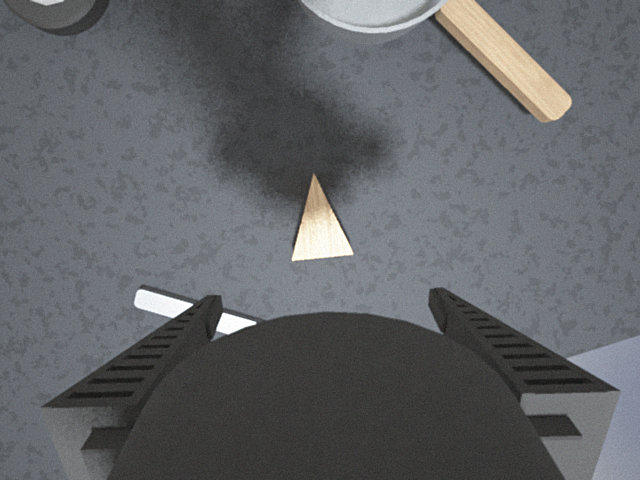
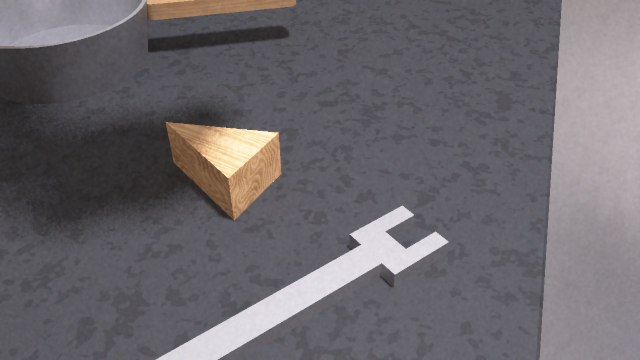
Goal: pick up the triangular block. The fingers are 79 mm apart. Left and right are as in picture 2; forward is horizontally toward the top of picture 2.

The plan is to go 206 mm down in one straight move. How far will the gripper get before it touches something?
All the way
